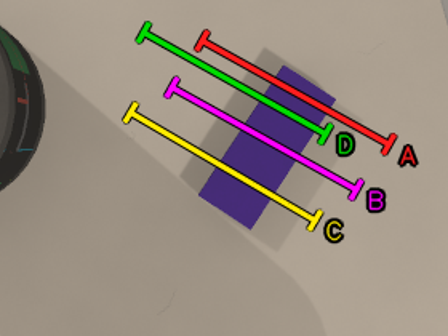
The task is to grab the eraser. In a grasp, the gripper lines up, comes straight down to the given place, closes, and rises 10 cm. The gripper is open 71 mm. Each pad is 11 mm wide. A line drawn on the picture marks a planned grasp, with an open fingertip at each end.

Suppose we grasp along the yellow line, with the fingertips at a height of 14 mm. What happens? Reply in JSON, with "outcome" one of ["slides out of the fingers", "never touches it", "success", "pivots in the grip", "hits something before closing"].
{"outcome": "never touches it"}
